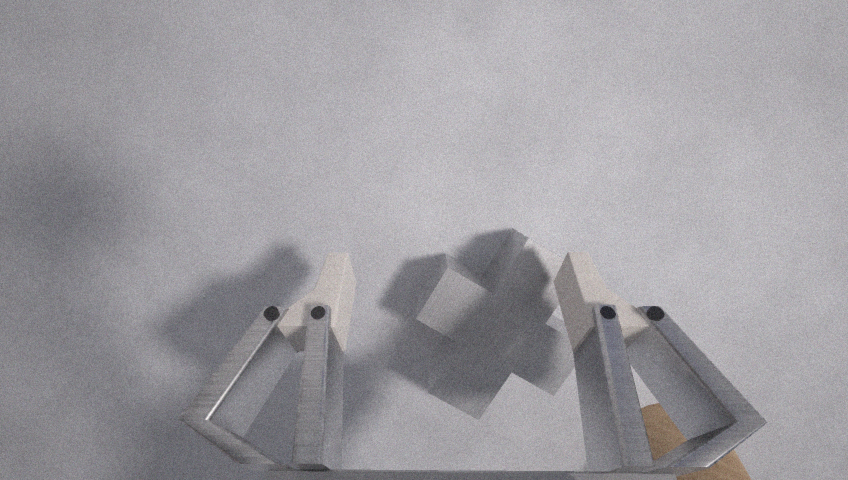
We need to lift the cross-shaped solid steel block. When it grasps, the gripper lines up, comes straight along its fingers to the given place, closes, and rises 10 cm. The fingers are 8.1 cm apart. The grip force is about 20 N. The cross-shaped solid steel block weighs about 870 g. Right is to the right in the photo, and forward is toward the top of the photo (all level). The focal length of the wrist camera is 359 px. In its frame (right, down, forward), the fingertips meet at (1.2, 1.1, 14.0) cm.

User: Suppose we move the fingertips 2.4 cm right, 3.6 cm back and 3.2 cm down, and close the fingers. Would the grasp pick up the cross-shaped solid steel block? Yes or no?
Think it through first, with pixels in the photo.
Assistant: Open fingertips: (417, 323) and (581, 323)
Their height above the table: 1.4 cm
Way in: clear.
The fingers overlap it by 3.0 cm from their tips.
Width at the pads: 7.2 cm
Once gripped, the pads press on it head-on.
Weight: about 870 g
Center of mass: (496, 320)
The pads can hold that.
Answer: Yes

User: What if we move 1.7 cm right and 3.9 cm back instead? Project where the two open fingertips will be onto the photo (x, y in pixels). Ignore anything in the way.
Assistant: (398, 361) and (596, 361)

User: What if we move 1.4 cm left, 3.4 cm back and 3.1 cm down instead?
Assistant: (339, 318) and (503, 318)

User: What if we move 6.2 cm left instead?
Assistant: (196, 267) and (401, 267)

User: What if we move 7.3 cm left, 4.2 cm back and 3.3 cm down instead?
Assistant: (225, 332) and (385, 332)
